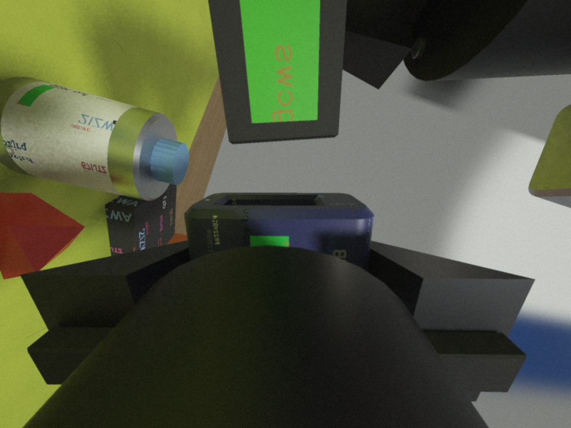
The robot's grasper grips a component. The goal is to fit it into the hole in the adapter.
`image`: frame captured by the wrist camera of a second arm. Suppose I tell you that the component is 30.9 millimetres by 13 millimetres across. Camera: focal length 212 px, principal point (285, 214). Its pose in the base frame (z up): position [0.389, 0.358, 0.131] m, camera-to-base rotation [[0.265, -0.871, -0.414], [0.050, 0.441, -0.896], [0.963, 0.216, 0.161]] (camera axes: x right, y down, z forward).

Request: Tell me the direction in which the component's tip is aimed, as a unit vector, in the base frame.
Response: [-0.95, 0.01, 0.30]

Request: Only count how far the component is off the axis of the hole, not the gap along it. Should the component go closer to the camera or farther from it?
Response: Farther

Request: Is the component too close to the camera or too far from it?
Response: Too close

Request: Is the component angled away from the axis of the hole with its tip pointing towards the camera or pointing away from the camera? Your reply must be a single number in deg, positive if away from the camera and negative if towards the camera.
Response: +9

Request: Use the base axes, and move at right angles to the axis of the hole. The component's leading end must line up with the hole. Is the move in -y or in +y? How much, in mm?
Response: -y, 4.1 mm

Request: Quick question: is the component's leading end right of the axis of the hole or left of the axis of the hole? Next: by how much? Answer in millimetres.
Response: Right, 4.0 mm

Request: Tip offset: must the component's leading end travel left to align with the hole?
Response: Yes

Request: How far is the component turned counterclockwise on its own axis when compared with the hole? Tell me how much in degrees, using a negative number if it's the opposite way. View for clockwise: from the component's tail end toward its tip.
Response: +13

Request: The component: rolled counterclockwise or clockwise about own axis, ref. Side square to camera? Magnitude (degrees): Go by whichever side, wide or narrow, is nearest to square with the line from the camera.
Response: Counterclockwise, 11 deg

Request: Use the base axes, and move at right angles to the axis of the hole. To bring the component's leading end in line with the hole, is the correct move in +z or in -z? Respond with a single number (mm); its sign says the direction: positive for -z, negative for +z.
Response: +3.6

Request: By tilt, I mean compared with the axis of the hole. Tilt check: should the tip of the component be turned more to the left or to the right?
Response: left

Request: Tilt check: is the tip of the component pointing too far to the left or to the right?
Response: right
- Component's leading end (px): (281, 138)
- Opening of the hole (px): (270, 199)
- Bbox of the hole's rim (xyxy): [217, 195, 319, 204]
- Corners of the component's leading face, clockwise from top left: (233, 139), (320, 134), (334, 137), (232, 144)
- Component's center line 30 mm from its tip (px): (275, 9)
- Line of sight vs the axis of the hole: 78 deg
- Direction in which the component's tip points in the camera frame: [0.04, 0.90, 0.43]
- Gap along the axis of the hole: 19.8 mm
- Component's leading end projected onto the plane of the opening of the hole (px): (282, 202)
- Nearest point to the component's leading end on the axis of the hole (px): (268, 139)
